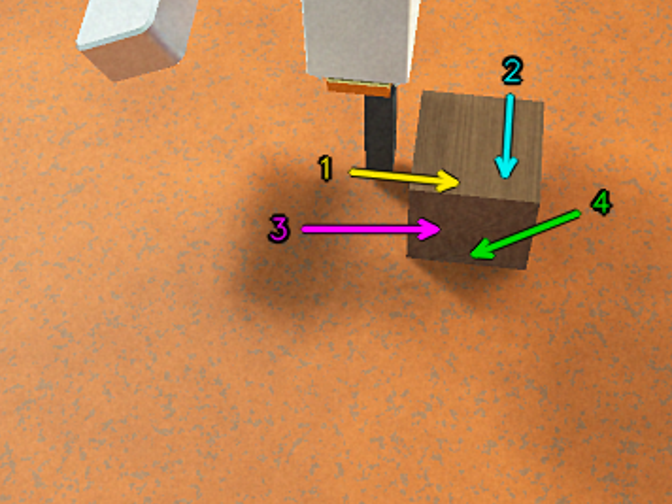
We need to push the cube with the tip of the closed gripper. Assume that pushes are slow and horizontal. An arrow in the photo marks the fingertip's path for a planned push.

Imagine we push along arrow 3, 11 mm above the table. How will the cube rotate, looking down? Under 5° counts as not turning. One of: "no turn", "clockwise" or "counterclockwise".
counterclockwise
